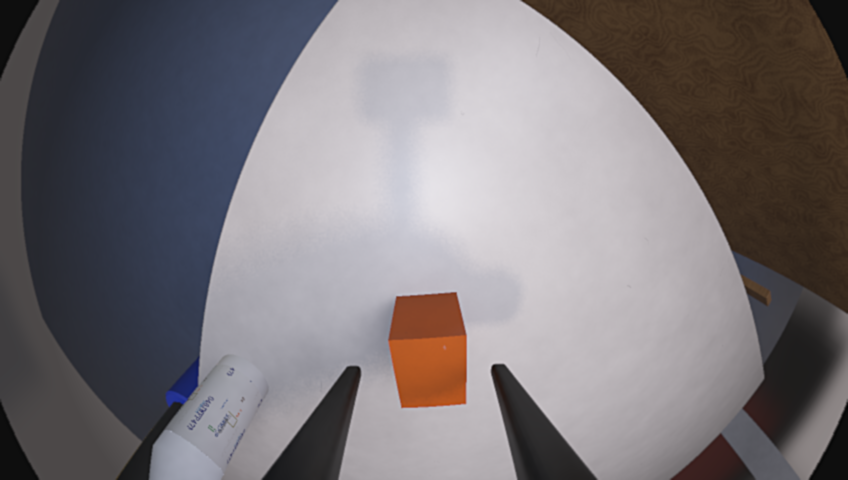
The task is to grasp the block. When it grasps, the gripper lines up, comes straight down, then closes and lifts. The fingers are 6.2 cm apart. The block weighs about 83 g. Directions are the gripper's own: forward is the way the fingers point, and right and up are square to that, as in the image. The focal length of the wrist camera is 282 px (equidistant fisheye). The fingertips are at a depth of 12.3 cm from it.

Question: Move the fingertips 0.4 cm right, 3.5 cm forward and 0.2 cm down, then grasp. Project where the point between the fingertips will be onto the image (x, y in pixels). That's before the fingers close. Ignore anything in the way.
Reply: (432, 333)

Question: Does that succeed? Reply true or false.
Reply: true
